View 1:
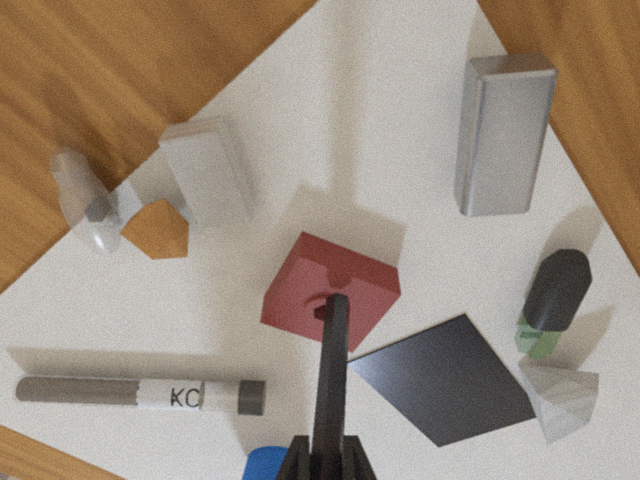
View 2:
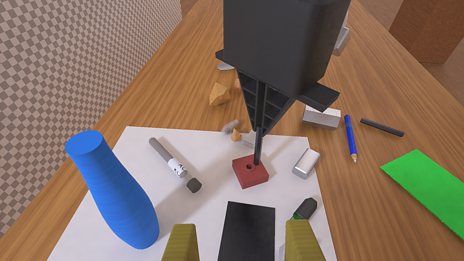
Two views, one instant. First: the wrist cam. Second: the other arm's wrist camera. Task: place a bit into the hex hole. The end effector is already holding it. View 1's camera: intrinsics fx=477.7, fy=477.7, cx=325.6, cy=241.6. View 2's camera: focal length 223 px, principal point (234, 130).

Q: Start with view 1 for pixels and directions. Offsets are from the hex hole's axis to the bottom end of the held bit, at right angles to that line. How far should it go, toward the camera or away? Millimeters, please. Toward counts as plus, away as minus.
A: -8.1 mm
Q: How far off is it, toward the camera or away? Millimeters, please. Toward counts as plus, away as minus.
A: +8.1 mm
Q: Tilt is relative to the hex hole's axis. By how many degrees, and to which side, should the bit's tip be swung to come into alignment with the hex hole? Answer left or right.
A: 3 degrees, left
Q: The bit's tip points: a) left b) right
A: b
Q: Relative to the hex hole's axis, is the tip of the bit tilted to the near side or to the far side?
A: Far side
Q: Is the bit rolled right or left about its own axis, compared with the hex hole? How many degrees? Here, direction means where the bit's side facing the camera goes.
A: 9° left
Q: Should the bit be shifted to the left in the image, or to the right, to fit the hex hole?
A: It should be shifted to the left.
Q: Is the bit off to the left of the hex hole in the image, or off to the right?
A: It's off to the right.
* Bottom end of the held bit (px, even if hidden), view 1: (338, 300)
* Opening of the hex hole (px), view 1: (324, 313)
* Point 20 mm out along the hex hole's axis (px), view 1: (323, 365)
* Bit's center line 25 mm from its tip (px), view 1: (333, 367)
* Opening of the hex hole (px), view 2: (249, 166)
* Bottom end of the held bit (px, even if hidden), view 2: (256, 163)
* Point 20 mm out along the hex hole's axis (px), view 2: (250, 155)
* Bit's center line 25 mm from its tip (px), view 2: (258, 148)
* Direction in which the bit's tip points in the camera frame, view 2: [0.00, 0.75, 0.66]
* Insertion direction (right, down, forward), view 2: [-0.02, 0.71, 0.70]
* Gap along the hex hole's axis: 2.0 mm
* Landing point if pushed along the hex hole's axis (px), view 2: (256, 164)
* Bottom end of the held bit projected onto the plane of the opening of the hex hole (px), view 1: (338, 295)
